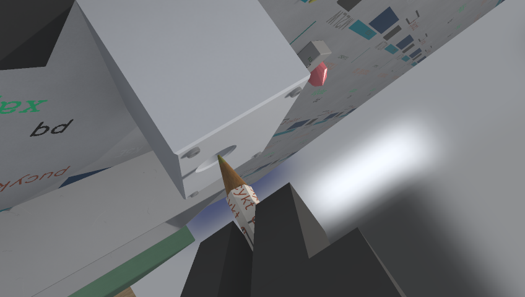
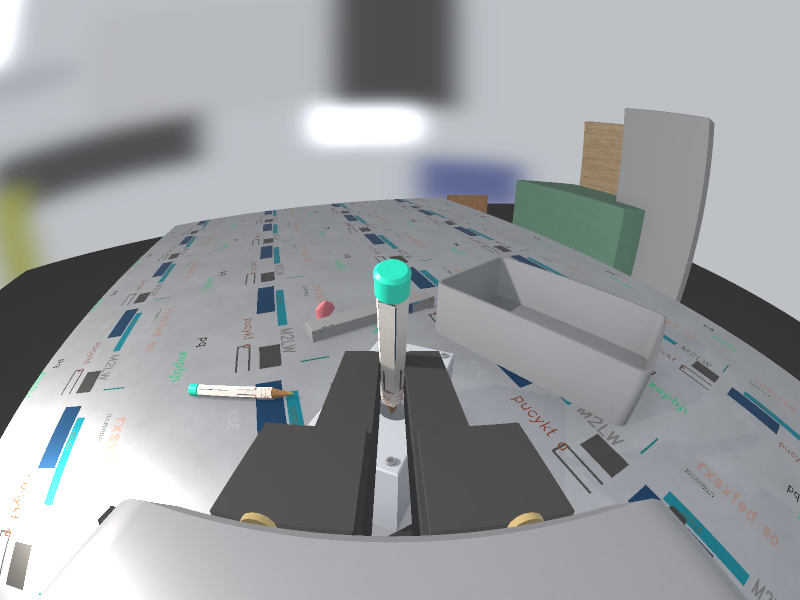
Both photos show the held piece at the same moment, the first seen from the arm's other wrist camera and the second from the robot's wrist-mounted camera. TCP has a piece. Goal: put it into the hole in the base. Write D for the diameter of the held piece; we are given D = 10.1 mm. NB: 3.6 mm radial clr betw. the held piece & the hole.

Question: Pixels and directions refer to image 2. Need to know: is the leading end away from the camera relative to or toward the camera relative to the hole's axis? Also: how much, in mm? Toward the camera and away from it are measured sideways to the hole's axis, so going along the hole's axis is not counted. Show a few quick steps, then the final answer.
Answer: Image 2: leading end at [391, 412], hole at [396, 406]
Image 1: leading end at [218, 155], hole at [216, 158]
Let g be the gap along the axis, d the offset away from image 2's camera, and s the offset to the right in image 2
s ≈ -2.5 mm
In image 2 it looks -3.1 mm out along the axis: 0.71 g + 0.7 d + 0.01 s = -3.1
In image 1 it looks -0.6 mm out along the axis: 0.98 g + 0.17 d + 0.04 s = -0.6
Solving: g = 0.3 mm, d = -4.7 mm
Answer: 4.7 mm toward
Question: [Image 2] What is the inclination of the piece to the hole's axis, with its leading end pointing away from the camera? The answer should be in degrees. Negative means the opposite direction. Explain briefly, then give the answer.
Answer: If it were straight, the piece would be seen about 44° from end-on
It's seen about 23° from end-on
Its back end leans 44 - 23 = 21° toward the camera, so its leading end points away from the camera
Answer: 21
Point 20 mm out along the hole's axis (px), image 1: [244, 201]
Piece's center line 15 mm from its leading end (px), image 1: [235, 187]
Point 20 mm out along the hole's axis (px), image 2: [397, 376]
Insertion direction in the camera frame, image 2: [0.00, 0.89, 0.45]
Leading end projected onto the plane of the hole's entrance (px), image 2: [391, 413]
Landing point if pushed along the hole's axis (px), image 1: [218, 154]
